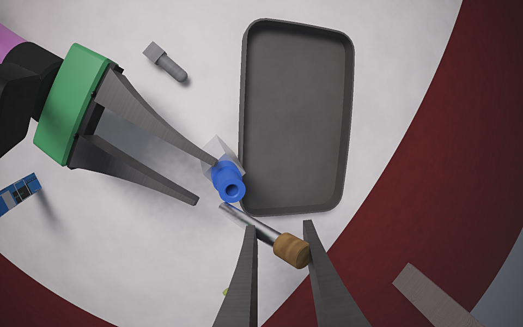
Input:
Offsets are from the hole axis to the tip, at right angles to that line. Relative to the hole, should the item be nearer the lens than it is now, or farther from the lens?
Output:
Nearer

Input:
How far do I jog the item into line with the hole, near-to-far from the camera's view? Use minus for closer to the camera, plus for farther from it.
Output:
-2.8 mm

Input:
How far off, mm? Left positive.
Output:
9.0 mm

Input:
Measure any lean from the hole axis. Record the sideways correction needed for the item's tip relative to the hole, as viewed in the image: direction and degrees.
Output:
Right, 21°

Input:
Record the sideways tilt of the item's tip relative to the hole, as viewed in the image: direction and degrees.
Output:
Left, 21°
